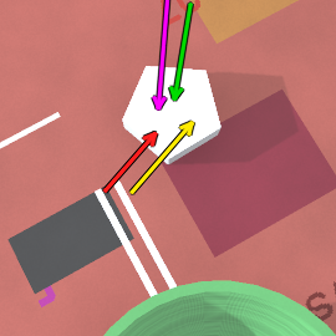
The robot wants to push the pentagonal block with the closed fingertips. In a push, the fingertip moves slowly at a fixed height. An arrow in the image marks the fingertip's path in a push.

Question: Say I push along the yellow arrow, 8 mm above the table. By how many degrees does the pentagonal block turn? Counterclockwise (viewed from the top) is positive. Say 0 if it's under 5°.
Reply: 46
